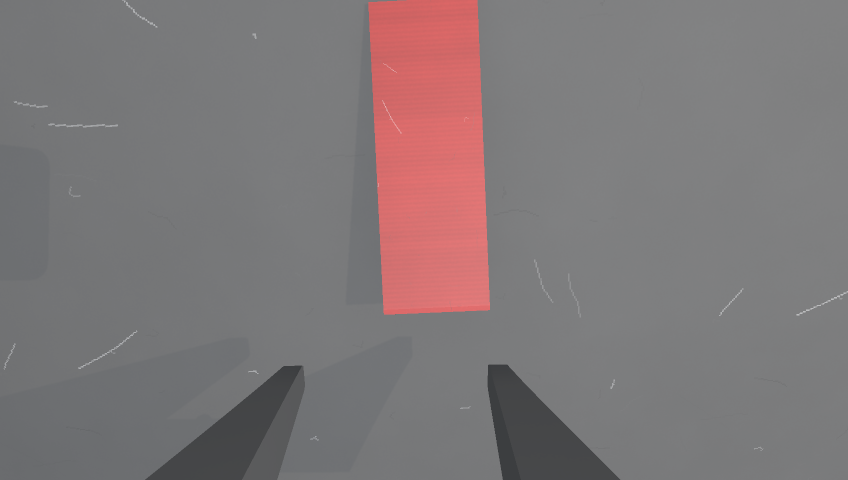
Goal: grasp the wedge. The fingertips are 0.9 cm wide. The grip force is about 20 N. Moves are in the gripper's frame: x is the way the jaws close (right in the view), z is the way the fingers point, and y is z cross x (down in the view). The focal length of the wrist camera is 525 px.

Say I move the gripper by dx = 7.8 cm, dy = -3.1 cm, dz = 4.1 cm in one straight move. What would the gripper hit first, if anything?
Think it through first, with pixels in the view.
Path of the gripper's tip: [395, 375] to [602, 245]
Height above the table: 6.0 cm to 1.9 cm
After 6.5 cm, a finger hits the wedge at [463, 289].
Answer: The wedge
